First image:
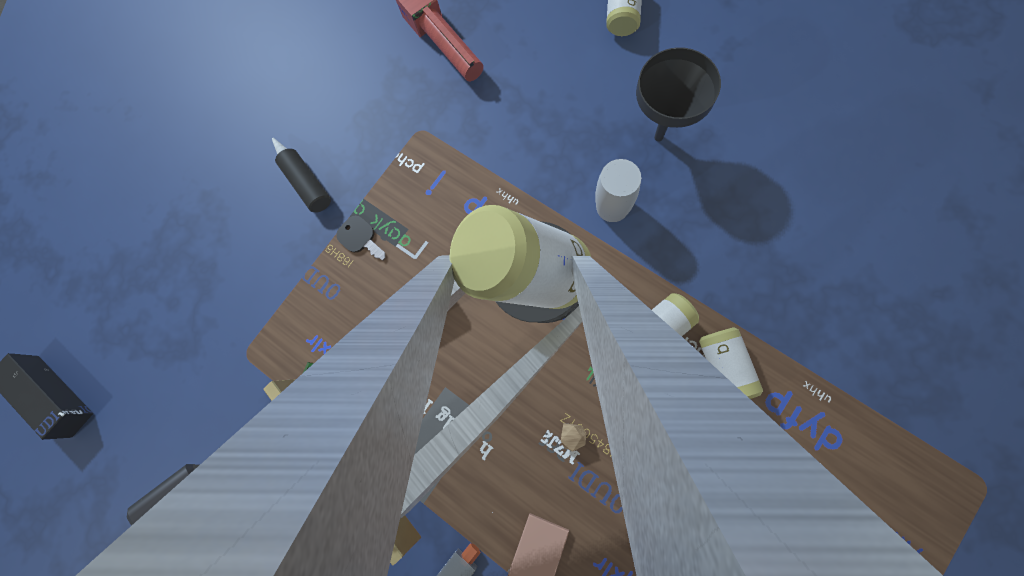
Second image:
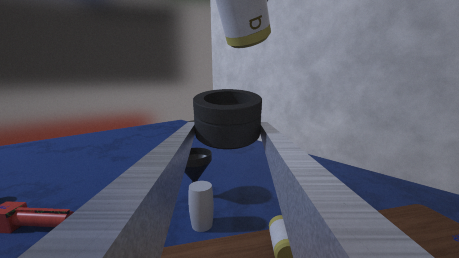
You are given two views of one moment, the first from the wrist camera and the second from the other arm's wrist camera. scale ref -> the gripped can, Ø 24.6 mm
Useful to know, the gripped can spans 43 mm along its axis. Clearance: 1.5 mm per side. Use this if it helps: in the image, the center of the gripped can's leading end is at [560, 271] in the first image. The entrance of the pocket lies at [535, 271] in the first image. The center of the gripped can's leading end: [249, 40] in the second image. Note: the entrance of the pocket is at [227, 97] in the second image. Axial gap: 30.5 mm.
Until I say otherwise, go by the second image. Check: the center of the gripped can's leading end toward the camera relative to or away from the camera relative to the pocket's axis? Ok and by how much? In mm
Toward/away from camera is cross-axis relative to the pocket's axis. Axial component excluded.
Away, 8.4 mm
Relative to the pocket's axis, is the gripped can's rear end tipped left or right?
Left
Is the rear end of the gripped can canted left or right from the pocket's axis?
Left
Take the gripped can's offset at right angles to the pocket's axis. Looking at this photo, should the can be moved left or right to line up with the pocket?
It should be moved left.
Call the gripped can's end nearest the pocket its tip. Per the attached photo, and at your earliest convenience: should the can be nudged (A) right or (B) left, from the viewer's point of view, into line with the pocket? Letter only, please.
B
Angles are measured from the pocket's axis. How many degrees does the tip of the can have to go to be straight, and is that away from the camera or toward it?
14.4°, toward the camera
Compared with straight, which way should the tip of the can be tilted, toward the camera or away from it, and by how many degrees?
Toward the camera, 14.4°
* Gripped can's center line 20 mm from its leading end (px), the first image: [528, 263]
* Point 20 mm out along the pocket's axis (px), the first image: [524, 265]
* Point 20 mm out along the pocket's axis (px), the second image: [227, 62]
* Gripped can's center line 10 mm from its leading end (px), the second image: [245, 21]
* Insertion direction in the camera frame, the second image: [0.00, 0.91, 0.42]
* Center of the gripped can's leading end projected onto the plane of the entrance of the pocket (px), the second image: [247, 93]
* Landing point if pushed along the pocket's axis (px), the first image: [571, 279]
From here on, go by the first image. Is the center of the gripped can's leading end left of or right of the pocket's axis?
Right
